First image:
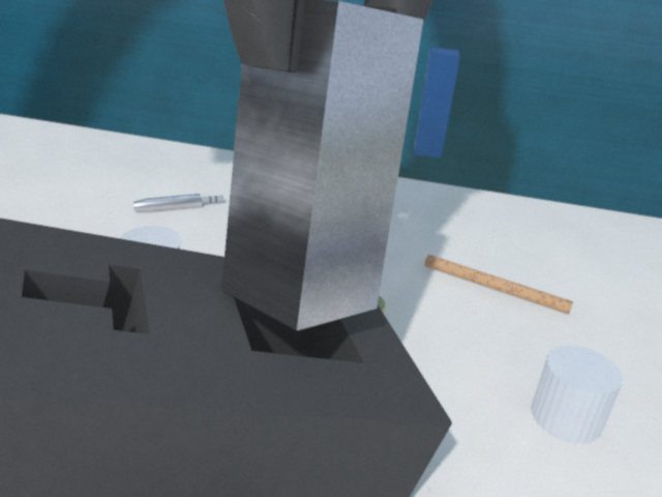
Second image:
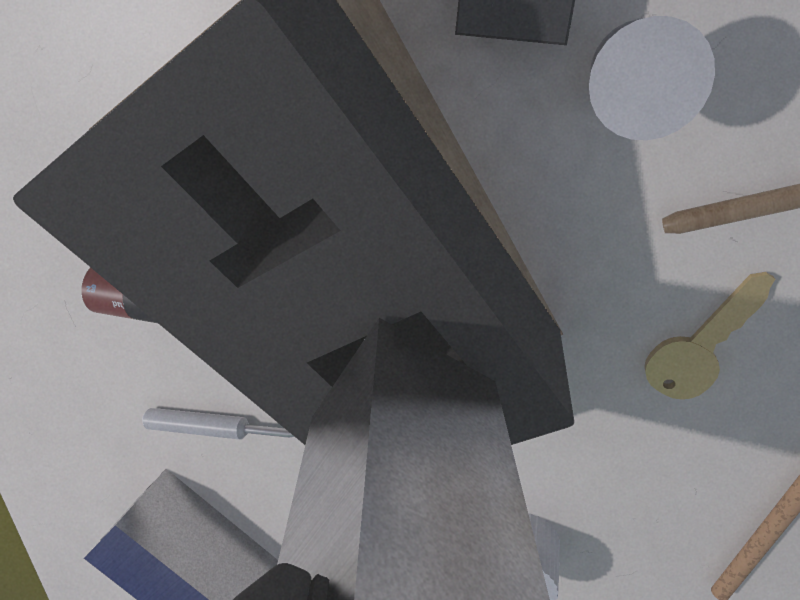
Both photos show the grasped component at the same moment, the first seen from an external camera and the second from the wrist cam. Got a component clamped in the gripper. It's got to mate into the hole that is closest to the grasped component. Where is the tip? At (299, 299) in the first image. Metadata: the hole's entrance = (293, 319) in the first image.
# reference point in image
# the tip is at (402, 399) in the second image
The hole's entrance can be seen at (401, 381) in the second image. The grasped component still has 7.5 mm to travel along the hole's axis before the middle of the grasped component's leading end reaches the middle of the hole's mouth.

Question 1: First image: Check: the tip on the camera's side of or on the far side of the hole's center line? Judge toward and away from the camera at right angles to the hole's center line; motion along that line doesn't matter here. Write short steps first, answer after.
The first image: tip at (299, 299), hole at (293, 319)
The second image: tip at (402, 399), hole at (401, 381)
Let g be the gap along the axis, d the offset away from the first image's camera, and s the offset to the right in the first image
s ≈ -1.0 mm
In the first image it looks 7.0 mm out along the axis: 0.86 g + 0.5 d = 7.0
In the second image it looks 0.8 mm across the axis (right is positive): 0.98 d + 0.19 s = 0.8
Solving: g = 7.6 mm, d = 1.0 mm
=> Far side
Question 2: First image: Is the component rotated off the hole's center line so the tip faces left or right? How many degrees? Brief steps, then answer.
Tip at (299, 299)
50 mm back along its center line: (318, 150)
If it were straight, that would be at (355, 165)
The difference has a component of 41.0 px left
At about 3.24 px/mm, that's 41.0 / 3.24 = 12.7 mm
Its back end leans asin(12.7 / 50) = 15° that way, so its tip points right
=> Right, 15°
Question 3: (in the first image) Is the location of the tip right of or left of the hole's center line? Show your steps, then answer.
Tip at (299, 299), hole at (293, 319)
Gap along the axis ≈ 7.5 mm
Pushed straight in, it lands at (291, 317)
Its miss has a component of 2.8 px left
Scale that way ≈ 2.96 px/mm
Offset = 2.8 / 2.96 = 0.9 mm
=> Left
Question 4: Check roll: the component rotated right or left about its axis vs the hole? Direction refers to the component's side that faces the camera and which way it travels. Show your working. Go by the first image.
Across its tip, its midline runs from (263, 281) to (339, 318)
Matched to the hole, that would run from (282, 279) to (318, 321)
So it's rolled about 24° right
=> Right
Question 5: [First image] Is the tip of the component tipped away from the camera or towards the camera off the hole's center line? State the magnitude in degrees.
Towards, 7°
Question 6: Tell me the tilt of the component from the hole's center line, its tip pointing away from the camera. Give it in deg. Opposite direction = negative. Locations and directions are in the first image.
-7
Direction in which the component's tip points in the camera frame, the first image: [-0.13, 0.95, 0.27]
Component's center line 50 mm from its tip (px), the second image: (401, 542)
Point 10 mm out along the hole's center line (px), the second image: (398, 408)
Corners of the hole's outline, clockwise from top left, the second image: (306, 362), (421, 311), (495, 399), (386, 437)
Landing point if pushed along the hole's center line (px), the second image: (404, 379)
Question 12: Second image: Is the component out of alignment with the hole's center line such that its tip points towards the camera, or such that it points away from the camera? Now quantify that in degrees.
Away, 16°
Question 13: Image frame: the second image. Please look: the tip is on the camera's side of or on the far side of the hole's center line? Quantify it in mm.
Camera's side, 1.1 mm
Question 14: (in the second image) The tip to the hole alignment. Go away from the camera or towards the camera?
Away
